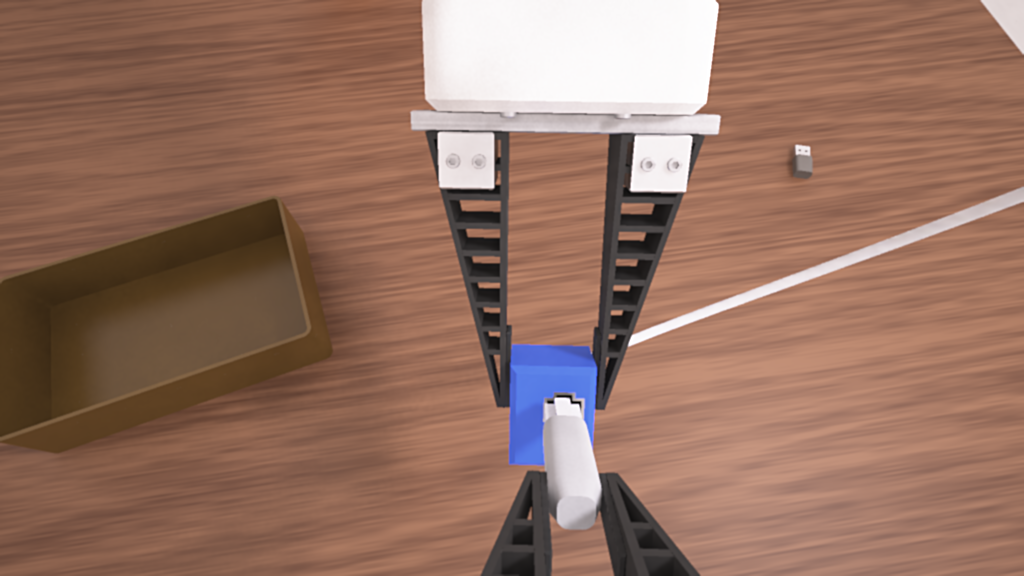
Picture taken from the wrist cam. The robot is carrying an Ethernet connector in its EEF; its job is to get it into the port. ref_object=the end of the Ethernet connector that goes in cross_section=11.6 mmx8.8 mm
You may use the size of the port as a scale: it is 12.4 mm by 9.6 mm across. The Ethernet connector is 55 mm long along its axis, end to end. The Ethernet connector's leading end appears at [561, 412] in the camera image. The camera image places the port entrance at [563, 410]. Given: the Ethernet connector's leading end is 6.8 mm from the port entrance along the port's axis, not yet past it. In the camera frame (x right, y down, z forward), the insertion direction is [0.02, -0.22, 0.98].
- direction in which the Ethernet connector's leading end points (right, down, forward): [0.02, -0.22, 0.98]
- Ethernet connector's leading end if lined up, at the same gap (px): [565, 418]

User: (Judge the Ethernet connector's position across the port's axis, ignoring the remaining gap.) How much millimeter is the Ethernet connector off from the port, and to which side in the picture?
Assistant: 1 mm to the left

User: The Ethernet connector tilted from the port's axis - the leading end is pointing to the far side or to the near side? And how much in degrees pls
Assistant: 0.0 deg

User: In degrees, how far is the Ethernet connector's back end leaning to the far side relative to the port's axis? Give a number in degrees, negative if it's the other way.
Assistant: 0.0

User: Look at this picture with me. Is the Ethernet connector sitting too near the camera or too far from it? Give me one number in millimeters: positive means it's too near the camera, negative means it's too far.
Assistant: +3 mm

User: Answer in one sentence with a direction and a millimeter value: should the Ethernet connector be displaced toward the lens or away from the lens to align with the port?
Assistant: It should be displaced 3 mm away from the lens.

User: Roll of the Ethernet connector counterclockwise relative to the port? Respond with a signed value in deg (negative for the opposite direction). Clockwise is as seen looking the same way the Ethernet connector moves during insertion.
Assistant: 0.0

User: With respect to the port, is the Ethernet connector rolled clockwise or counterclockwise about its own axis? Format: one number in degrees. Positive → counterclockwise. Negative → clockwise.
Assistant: 0.0
